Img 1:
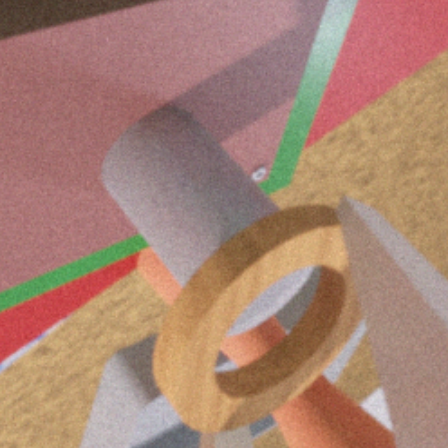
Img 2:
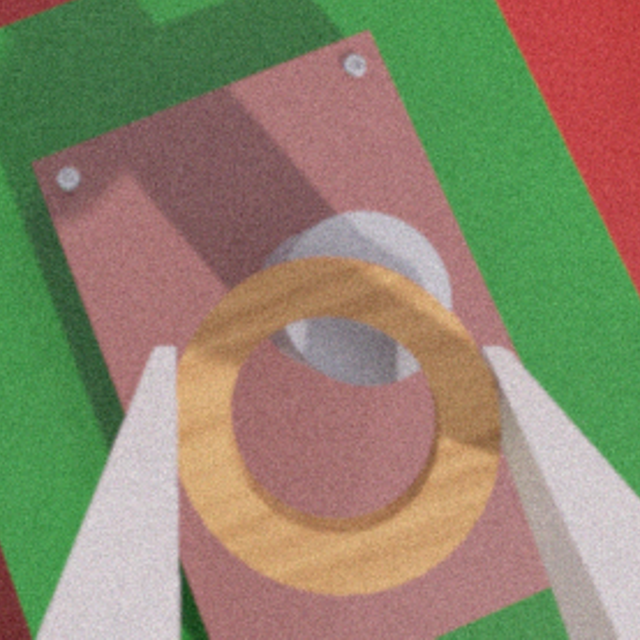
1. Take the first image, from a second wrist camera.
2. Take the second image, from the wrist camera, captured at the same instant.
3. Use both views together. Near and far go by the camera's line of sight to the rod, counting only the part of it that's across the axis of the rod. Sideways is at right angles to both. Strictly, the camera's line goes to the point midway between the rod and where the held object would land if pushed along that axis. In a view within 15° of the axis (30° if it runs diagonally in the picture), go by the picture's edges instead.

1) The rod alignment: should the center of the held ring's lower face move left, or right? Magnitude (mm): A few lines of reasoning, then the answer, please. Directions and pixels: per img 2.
Leading end at [331, 413], rod at [365, 297]
Gap along the axis ≈ 7.3 mm
Pushed straight on, it lands at [322, 408]
Its miss has a component of 46.5 px left
Scale that way ≈ 7.15 px/mm
Offset = 46.5 / 7.15 = 6.5 mm
Final answer: right, 6.5 mm
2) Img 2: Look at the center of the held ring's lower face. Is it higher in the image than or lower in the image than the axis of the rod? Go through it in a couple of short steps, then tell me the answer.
Leading end at [331, 413], rod at [365, 297]
Gap along the axis ≈ 7.3 mm
Pushed straight on, it lands at [322, 408]
Its miss has a component of 110.6 px down in the image
Scale that way ≈ 7.38 px/mm
Offset = 110.6 / 7.38 = 15.0 mm
Final answer: lower
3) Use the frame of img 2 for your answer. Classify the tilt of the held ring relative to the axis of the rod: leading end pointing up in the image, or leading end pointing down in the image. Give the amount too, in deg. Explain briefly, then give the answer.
Leading end at [331, 413]
10 mm back along its center line: [332, 431]
If it were straight, that would be at [344, 422]
The difference has a component of 9.4 px down in the image
At about 8.6 px/mm, that's 9.4 / 8.6 = 1.1 mm
Its back end leans asin(1.1 / 10) = 6° that way, so its leading end points up in the image
Final answer: up, 6°
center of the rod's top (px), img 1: [267, 290]
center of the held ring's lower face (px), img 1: [258, 307]
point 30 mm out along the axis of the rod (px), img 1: [382, 426]
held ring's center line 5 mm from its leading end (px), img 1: [278, 328]
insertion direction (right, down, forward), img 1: [-0.55, -0.59, 0.59]
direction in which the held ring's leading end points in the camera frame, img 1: [-0.53, -0.47, 0.71]
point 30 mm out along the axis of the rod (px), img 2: [416, 296]
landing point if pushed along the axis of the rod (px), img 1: [232, 275]
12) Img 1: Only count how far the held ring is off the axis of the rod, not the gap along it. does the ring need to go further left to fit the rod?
no
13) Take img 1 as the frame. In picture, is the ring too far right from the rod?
No
